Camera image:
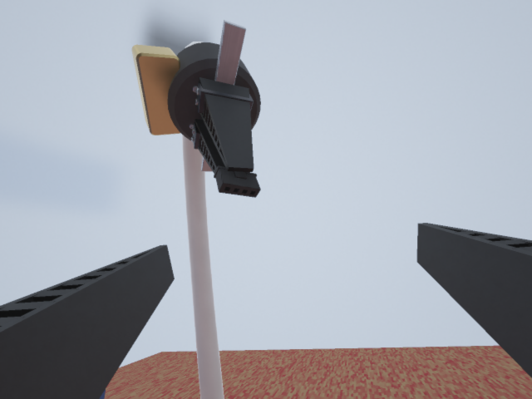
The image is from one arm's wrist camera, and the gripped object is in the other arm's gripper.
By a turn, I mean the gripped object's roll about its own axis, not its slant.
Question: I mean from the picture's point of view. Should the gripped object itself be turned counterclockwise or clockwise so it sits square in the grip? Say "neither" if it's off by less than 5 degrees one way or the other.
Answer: counterclockwise
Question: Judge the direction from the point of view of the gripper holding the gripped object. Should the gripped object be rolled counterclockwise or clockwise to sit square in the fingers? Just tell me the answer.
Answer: clockwise
